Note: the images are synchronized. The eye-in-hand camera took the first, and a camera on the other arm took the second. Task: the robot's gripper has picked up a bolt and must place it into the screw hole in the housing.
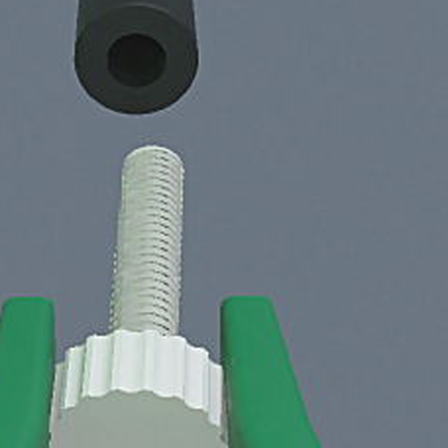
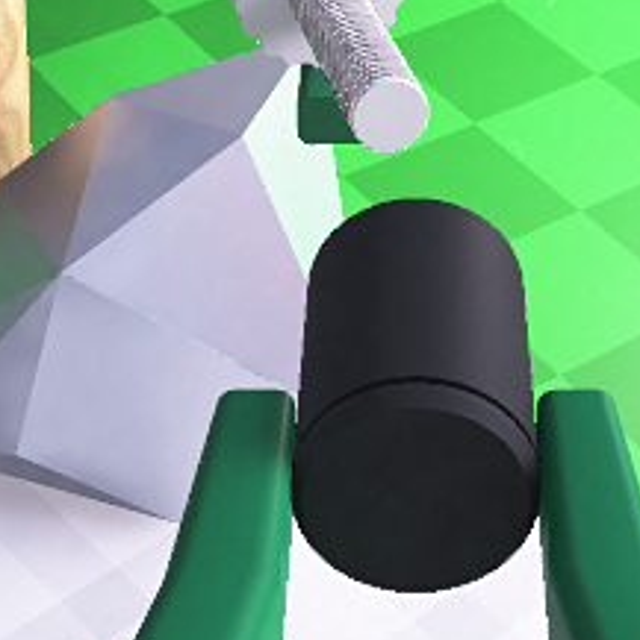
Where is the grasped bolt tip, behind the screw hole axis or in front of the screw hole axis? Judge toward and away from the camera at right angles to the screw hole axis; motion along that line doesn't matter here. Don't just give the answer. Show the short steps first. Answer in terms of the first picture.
The first picture: tip at x=153, y=167, screw hole at x=136, y=60
The second picture: tip at x=390, y=116, screw hole at x=415, y=289
Let g be the gap along the axis, d the offset away from the first picture's camera, and s the offset to the right in the first picture
s ≈ 2.0 mm
In the first picture it looks 13.7 mm out along the axis: 0.43 g + 0.9 d - 0.01 s = 13.7
In the second picture it looks 16.2 mm out along the axis: 0.54 g - 0.01 d + 0.84 s = 16.2
Solving: g = 26.9 mm, d = 2.4 mm
Final answer: Behind
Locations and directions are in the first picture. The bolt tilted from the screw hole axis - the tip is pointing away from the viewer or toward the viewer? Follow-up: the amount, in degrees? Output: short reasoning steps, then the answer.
If it were straight, the bolt would be seen about 30° from end-on
It's seen about 43° from end-on
Its back end leans 43 - 30 = 13° away from the viewer, so its tip points toward the viewer
Final answer: 13 degrees toward
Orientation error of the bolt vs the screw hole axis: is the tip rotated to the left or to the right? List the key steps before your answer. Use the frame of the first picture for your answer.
Tip at x=153, y=167
30 mm back along its center line: x=142, y=351
If it were straight, that would be at x=157, y=303
The difference has a component of 16.2 px to the left
At about 9.03 px/mm, that's 16.2 / 9.03 = 1.8 mm
Its back end leans asin(1.8 / 30) = 3° that way, so its tip points to the right
Final answer: Right
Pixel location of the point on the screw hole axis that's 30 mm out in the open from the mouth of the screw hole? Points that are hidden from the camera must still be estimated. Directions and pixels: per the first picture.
x=137, y=163
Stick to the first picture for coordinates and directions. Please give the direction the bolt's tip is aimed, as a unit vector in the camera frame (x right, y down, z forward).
[0.07, -0.60, 0.80]
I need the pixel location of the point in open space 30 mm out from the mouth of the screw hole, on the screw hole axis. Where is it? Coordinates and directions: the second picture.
x=415, y=119
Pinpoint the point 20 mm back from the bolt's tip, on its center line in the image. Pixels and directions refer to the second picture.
x=348, y=38
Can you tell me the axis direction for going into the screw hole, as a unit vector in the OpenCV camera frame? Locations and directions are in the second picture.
[0.00, 0.41, -0.91]
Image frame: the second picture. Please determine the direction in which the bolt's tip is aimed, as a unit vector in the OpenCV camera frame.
[0.23, 0.34, -0.91]
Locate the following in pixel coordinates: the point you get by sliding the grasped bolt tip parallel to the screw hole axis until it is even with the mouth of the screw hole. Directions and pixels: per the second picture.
x=387, y=269
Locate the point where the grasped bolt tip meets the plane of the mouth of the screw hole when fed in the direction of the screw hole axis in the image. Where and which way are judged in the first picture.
x=150, y=75
